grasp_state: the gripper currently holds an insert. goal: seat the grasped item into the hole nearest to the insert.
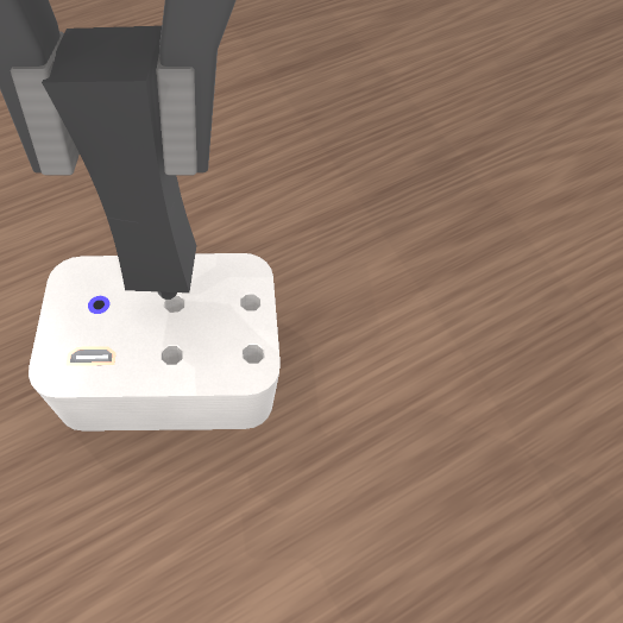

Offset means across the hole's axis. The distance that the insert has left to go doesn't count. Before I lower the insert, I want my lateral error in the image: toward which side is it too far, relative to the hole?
The left.

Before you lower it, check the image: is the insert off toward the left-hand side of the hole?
Yes

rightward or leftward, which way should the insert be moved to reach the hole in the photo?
rightward

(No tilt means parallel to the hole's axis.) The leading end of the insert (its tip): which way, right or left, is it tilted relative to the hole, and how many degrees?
Right, 3°
